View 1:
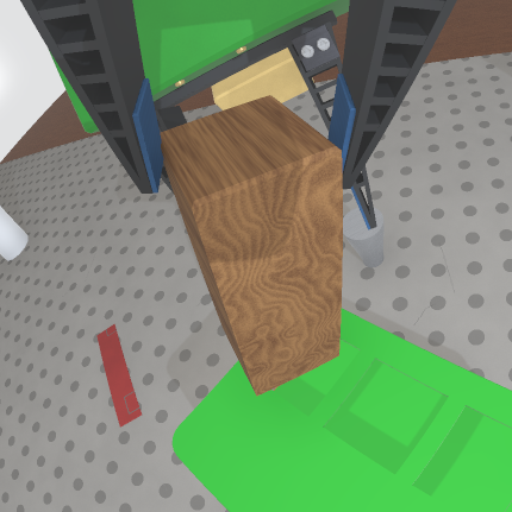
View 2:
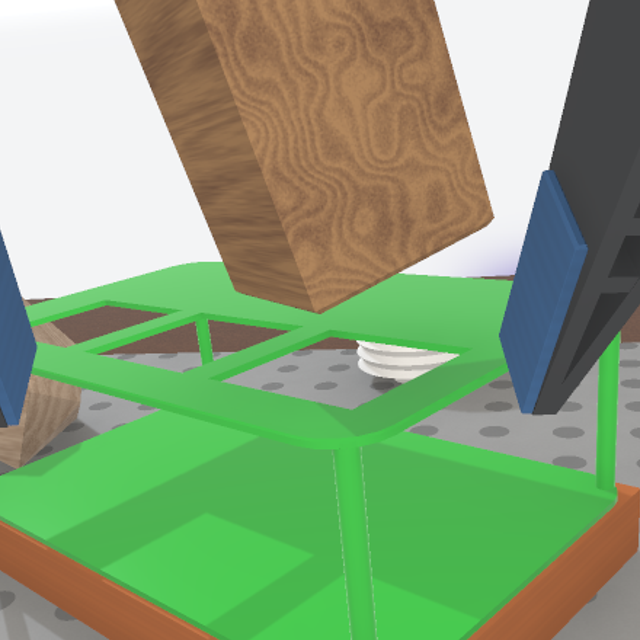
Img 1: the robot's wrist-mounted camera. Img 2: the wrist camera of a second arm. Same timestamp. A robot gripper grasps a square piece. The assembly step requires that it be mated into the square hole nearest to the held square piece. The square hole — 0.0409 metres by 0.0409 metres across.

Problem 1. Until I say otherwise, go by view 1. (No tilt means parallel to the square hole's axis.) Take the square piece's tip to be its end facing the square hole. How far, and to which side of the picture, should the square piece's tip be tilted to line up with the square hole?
15° to the right

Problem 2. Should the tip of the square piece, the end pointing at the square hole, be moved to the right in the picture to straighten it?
Yes

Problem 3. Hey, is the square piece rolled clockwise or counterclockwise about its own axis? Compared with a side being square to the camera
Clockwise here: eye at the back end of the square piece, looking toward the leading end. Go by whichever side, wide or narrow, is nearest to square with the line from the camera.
Counterclockwise

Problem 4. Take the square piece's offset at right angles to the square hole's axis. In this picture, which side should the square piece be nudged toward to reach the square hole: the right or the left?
It should be nudged toward the right.

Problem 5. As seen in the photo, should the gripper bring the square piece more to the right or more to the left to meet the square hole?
It should bring it more to the right.

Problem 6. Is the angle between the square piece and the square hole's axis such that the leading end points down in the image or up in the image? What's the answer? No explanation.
Down

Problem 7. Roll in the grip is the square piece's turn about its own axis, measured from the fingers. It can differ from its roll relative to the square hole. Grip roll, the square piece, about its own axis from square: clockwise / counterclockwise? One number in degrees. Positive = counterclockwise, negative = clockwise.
22

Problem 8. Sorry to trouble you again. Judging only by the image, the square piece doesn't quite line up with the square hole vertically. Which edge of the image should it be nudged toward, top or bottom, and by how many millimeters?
Bottom, 2.2 mm

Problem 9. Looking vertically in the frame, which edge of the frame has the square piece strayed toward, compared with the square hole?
The top edge

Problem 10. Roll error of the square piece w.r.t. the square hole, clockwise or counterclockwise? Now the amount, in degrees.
Clockwise, 21°

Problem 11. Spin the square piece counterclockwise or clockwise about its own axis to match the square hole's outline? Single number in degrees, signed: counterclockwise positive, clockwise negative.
21
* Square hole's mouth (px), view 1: x=303, y=362
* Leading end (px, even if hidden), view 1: x=279, y=343
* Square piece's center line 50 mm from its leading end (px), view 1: x=266, y=277
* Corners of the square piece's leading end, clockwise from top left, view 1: x=226, y=330, x=296, y=298, x=335, y=356, x=258, y=394
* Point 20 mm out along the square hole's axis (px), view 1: x=291, y=347
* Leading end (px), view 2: x=356, y=262
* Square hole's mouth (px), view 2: x=339, y=363
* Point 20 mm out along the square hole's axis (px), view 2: x=331, y=272
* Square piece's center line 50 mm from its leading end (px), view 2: x=267, y=9
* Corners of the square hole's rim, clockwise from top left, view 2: x=207, y=378, x=330, y=329, x=473, y=348, x=352, y=409
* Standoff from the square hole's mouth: 21.8 mm
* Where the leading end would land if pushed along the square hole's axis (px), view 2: x=364, y=364
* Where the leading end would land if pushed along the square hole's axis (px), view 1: x=293, y=361
